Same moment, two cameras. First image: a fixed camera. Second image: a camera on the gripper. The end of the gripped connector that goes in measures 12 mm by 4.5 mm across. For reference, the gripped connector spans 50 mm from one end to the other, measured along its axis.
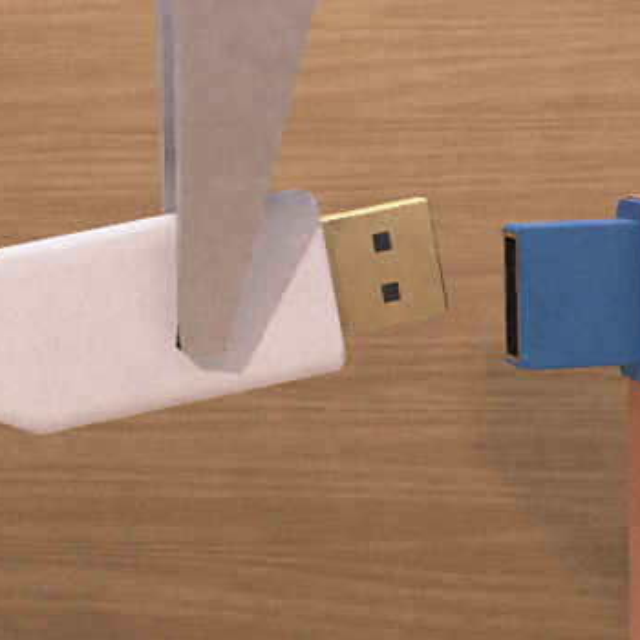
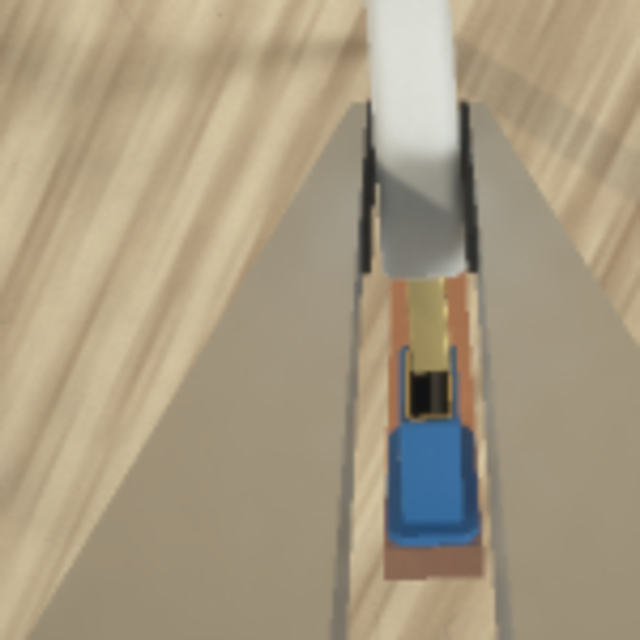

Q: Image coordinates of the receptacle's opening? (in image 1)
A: [511, 296]
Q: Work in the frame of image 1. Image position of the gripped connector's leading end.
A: [434, 254]
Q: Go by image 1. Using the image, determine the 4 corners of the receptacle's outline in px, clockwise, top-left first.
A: [505, 235], [516, 238], [518, 358], [507, 353]
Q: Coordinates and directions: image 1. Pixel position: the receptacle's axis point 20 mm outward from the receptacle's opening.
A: [323, 305]
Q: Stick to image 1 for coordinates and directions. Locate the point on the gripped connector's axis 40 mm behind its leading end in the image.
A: [57, 333]
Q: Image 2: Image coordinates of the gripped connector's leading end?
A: [431, 347]
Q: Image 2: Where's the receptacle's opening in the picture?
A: [428, 382]
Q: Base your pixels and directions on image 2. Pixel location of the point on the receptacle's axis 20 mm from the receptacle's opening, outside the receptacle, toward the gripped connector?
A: [423, 232]
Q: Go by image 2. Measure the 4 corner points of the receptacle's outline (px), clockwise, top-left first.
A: [409, 350], [447, 349], [449, 416], [408, 417]
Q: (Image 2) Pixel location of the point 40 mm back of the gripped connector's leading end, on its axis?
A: [410, 14]
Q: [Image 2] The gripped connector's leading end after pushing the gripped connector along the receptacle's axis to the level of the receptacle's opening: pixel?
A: [433, 408]
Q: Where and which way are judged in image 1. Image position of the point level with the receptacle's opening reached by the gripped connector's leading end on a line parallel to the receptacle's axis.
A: [509, 251]
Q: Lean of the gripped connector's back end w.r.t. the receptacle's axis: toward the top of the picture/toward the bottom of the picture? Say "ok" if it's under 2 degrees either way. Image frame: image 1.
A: Down
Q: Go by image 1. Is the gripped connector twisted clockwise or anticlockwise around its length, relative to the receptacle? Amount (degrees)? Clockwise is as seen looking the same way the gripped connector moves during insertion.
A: 0 degrees
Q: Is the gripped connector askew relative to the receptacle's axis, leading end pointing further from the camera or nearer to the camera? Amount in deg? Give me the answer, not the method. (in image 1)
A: Further, 1 degree
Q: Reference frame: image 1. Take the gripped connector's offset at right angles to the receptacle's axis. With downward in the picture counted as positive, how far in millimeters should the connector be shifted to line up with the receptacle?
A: +4.8 mm
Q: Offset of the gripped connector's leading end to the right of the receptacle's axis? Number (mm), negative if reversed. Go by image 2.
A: 0.4
